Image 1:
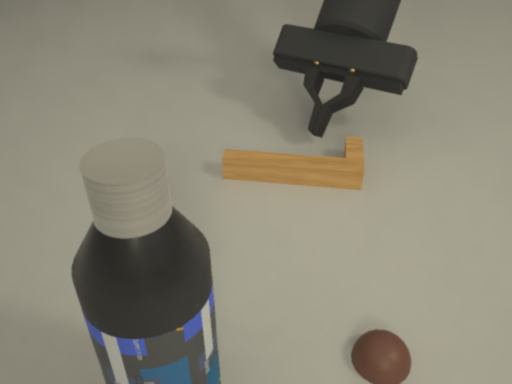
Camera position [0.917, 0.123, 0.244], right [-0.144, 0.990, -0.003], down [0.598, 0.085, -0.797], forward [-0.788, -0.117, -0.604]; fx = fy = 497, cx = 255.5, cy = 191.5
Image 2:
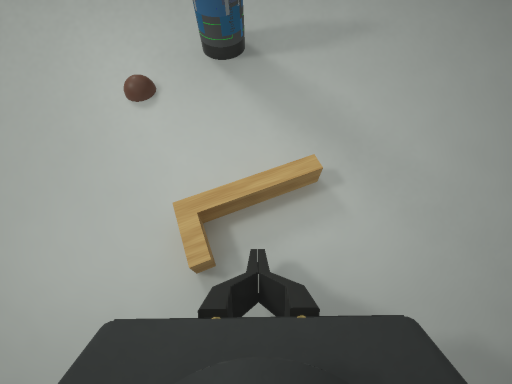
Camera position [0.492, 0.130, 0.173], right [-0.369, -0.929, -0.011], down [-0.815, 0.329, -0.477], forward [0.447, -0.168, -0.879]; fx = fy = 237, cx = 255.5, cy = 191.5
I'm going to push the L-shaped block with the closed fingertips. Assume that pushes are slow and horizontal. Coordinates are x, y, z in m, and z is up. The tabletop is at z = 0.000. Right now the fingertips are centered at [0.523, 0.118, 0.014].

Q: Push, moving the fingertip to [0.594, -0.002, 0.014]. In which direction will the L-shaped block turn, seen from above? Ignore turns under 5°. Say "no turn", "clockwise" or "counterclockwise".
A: no turn

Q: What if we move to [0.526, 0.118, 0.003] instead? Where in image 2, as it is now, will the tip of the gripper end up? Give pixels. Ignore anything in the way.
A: [256, 261]

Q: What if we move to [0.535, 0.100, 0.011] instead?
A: [276, 236]

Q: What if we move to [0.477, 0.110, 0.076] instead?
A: [329, 341]
